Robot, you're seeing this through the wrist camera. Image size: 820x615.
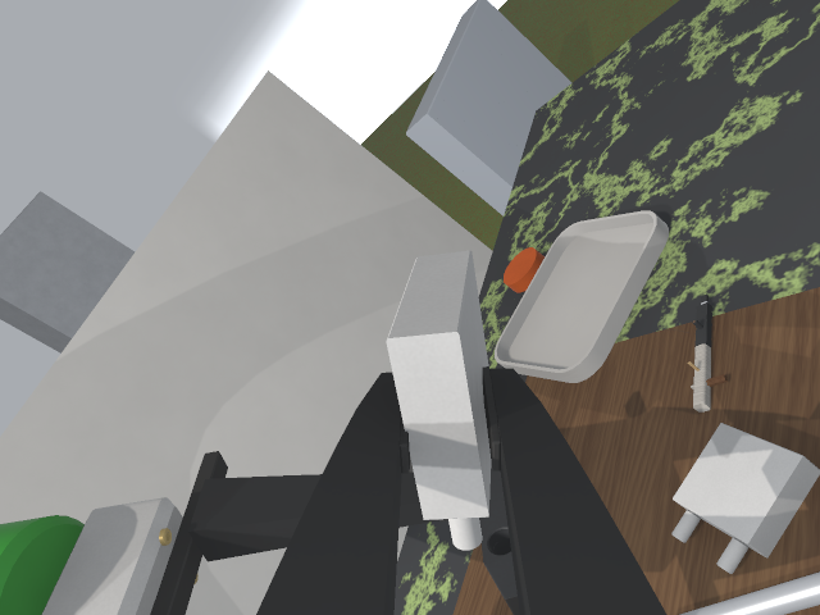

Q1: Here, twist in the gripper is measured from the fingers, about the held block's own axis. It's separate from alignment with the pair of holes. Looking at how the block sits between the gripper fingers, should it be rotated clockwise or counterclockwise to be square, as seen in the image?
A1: Counterclockwise
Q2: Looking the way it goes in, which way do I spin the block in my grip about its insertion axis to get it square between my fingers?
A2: Counterclockwise
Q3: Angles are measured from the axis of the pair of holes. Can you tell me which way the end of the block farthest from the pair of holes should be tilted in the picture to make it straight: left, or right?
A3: Left
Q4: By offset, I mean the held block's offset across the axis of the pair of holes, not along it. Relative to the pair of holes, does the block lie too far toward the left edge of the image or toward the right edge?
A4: It lies too far toward the left edge.
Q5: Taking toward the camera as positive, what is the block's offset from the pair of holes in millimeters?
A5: 4 mm
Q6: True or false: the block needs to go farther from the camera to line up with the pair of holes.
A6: True
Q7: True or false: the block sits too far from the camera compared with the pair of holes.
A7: False
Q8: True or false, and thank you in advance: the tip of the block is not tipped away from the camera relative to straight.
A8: True
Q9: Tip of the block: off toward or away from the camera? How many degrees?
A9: Toward, 7°
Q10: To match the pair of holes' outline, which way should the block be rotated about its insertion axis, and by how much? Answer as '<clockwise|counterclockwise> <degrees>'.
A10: counterclockwise 5
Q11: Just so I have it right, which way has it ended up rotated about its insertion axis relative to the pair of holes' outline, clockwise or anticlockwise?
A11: Clockwise
